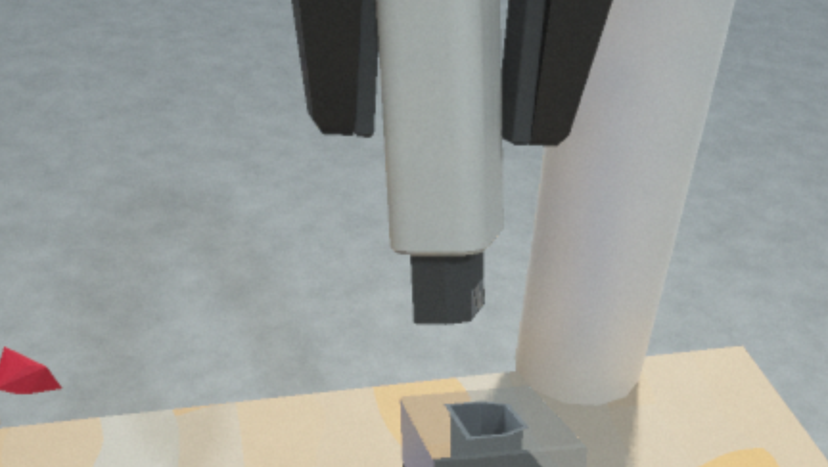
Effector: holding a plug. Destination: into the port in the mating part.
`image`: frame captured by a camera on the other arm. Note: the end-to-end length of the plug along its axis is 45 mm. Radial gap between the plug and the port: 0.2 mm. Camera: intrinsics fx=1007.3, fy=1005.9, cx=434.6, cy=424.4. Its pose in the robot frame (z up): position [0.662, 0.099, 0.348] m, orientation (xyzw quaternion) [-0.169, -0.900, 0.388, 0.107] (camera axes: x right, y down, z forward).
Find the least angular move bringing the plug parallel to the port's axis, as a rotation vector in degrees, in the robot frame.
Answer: [0, -1, 0]
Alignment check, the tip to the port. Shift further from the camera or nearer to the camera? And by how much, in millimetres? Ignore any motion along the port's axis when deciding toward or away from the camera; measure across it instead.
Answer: 1 mm further
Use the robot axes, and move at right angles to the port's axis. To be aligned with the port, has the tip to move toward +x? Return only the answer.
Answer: no
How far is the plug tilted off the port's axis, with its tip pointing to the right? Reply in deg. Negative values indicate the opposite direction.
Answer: 1
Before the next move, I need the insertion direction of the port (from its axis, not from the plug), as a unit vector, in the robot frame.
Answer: [0.07, 0.37, -0.92]
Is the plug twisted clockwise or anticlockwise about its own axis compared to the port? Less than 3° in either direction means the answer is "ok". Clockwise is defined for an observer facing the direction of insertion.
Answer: clockwise
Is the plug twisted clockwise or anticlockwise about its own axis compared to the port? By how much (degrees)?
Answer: 25° clockwise
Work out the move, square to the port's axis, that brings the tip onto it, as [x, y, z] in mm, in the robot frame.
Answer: [-4.8, 1.0, 0.0]
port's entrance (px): [486, 418]
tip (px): [451, 312]
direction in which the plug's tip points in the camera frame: [0.04, 0.93, 0.36]
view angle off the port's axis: 70°
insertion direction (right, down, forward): [0.02, 0.94, 0.35]
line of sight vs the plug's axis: 75°
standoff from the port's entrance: 16 mm
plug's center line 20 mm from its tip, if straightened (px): [449, 159]
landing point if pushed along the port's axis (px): [453, 421]
